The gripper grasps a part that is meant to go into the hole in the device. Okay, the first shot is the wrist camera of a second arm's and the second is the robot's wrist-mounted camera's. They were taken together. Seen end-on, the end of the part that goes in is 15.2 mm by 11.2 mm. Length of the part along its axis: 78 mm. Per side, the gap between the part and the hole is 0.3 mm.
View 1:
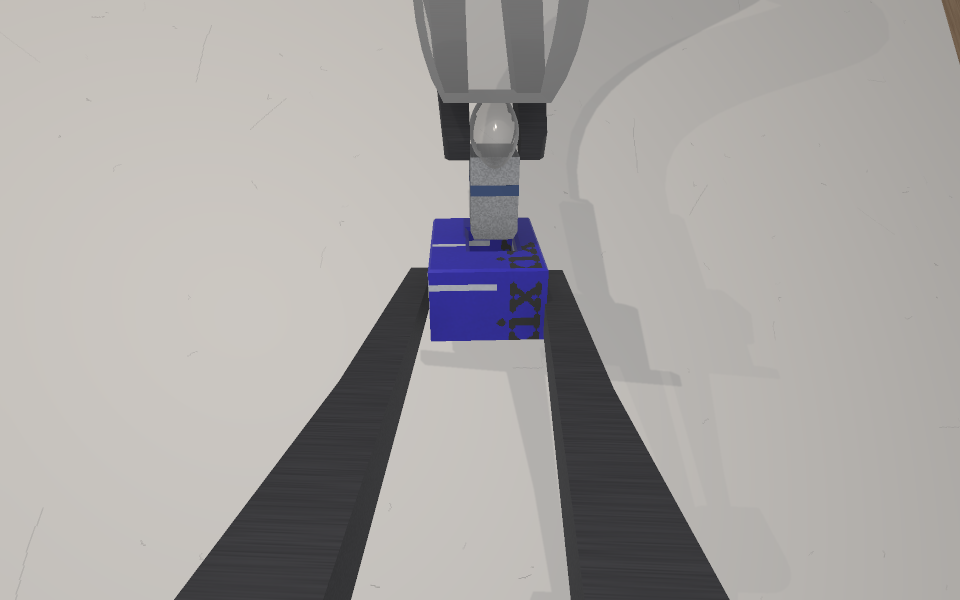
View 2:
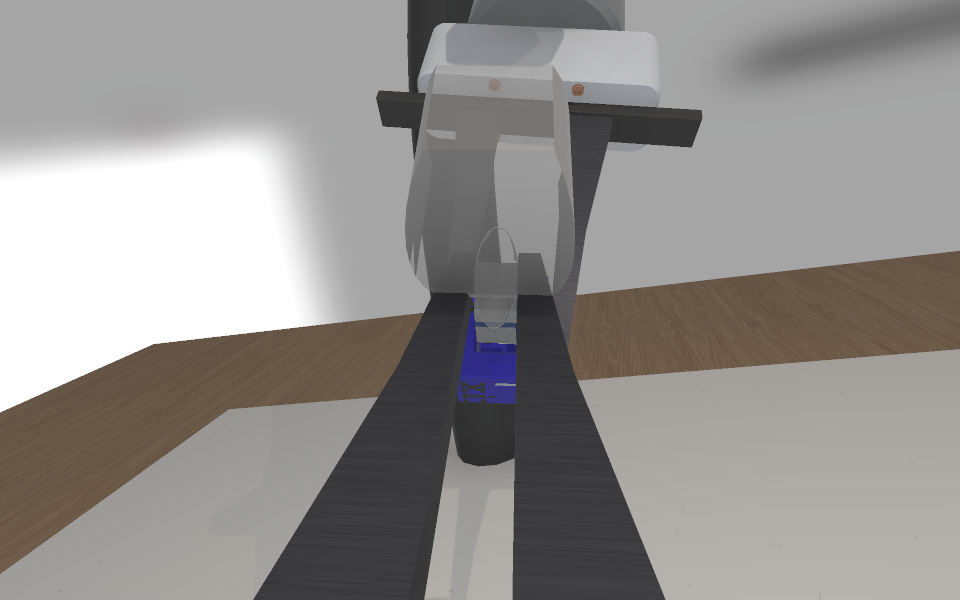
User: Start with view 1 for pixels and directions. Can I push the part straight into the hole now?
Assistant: Yes. It's lined up and straight, so slide it straight in.
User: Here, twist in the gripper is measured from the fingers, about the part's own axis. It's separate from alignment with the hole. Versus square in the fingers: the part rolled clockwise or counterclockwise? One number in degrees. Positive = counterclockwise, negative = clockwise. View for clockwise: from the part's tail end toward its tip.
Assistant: 0
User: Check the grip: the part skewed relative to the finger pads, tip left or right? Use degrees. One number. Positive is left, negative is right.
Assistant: 0
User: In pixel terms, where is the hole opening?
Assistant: (492, 238)
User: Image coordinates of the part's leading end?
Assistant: (492, 230)
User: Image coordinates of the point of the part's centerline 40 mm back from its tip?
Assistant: (494, 59)
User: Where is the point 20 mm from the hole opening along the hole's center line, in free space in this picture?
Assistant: (492, 159)
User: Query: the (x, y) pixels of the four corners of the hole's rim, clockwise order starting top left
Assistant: (468, 228), (512, 227), (518, 249), (469, 250)
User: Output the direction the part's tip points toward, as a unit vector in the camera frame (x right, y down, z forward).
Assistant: [0.00, 0.89, 0.46]
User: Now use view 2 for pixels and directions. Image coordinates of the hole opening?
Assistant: (497, 327)
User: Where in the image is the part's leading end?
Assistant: (497, 323)
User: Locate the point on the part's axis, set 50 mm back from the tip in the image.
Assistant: (494, 209)
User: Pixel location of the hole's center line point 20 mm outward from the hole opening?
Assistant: (496, 290)
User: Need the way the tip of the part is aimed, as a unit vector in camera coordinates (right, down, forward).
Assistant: [0.04, 0.55, 0.84]
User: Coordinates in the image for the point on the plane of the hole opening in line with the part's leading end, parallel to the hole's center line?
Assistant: (497, 327)
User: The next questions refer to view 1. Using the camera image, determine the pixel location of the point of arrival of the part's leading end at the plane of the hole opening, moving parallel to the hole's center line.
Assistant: (492, 238)
